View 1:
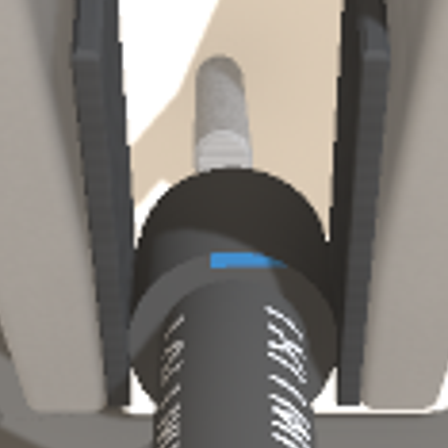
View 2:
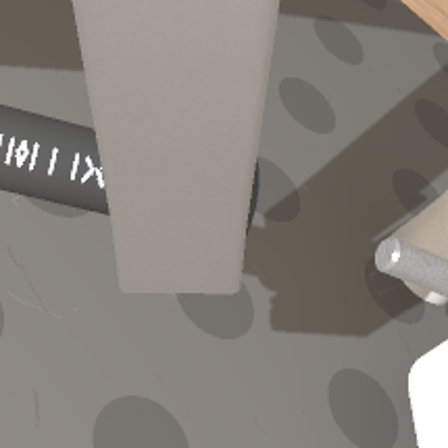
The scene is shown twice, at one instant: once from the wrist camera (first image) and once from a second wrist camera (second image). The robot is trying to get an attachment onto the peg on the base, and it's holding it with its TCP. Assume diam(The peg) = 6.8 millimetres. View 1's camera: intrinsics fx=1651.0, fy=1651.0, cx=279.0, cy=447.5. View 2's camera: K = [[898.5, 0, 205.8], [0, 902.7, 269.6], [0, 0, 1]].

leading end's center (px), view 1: (232, 254)
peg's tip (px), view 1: (223, 161)
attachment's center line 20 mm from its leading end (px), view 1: (233, 357)
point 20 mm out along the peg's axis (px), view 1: (224, 203)
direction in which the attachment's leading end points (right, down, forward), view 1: [-0.03, -0.55, 0.84]
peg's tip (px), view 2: (384, 252)
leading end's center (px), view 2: (238, 206)
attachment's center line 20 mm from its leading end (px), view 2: (126, 178)
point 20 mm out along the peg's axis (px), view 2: (297, 217)
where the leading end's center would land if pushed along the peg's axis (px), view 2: (376, 262)
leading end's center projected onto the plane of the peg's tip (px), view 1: (228, 181)
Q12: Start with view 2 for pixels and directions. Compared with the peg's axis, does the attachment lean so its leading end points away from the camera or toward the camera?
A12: toward
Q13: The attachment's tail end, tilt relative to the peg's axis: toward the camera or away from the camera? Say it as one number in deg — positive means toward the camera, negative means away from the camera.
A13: -8.2
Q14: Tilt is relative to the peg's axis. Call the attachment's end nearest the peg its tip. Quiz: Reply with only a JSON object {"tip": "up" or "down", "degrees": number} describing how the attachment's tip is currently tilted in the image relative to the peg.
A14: {"tip": "up", "degrees": 7.5}
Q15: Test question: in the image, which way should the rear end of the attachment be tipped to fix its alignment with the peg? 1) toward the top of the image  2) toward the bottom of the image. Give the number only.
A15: 1
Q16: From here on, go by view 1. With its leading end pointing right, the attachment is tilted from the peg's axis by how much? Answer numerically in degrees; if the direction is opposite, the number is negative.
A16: +0.8
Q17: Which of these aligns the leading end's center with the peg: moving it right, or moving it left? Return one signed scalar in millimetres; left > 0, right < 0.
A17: +0.6
